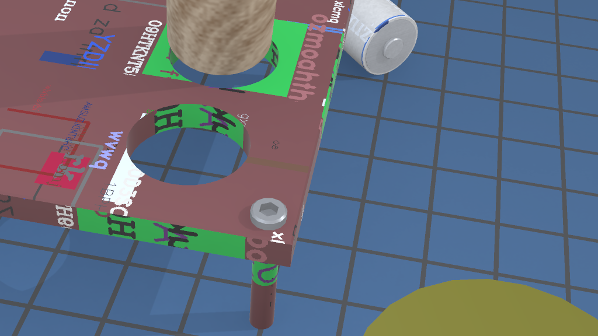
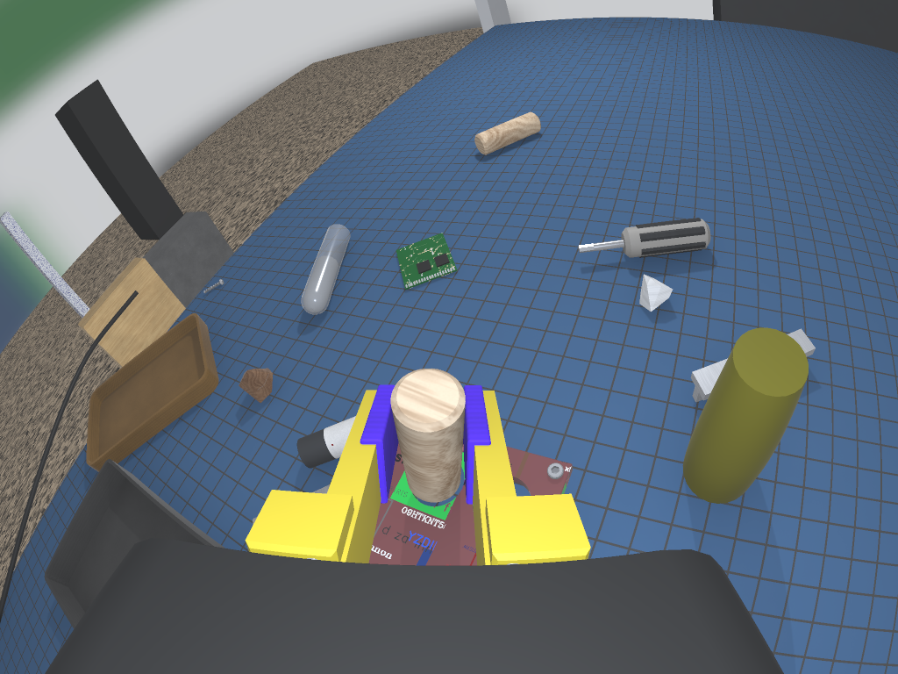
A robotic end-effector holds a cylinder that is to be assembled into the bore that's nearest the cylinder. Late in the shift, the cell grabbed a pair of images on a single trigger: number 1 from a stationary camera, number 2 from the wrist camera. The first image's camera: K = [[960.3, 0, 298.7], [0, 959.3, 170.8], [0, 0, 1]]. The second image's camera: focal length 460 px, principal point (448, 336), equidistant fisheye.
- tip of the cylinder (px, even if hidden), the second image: (434, 479)
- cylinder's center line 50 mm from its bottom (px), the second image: (429, 424)
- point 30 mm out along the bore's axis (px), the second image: (414, 450)
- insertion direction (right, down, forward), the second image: [0.27, 0.63, 0.73]
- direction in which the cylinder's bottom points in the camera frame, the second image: [0.00, 0.63, 0.78]
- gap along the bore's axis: 4.1 mm
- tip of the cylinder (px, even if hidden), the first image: (219, 39)

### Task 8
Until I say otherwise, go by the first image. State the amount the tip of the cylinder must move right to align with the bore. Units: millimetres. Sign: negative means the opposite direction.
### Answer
1.1

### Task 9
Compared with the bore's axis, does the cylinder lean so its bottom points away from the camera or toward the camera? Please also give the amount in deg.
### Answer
away, 16°
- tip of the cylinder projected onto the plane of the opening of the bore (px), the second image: (436, 482)
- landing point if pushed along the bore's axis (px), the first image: (219, 54)

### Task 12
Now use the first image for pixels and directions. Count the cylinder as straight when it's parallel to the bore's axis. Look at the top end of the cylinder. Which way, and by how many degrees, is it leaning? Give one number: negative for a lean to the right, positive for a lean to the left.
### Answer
-2°

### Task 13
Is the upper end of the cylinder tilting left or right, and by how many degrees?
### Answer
Right, 2 degrees
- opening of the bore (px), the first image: (224, 54)
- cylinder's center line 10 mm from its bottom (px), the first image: (221, 8)
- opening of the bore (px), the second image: (437, 480)
